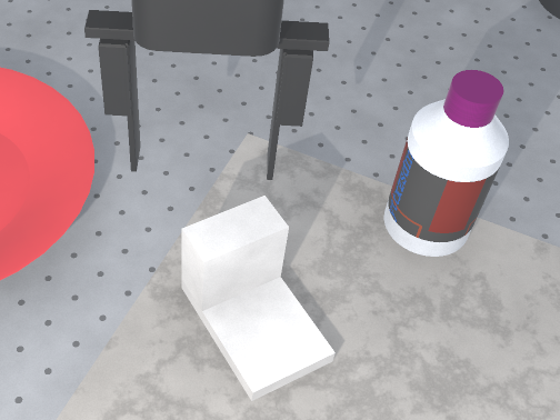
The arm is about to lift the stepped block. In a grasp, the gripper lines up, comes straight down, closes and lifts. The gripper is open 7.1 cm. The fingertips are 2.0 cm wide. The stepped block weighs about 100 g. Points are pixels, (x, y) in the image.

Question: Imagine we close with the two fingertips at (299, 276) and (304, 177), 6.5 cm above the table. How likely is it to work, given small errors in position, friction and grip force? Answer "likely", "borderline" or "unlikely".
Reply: unlikely
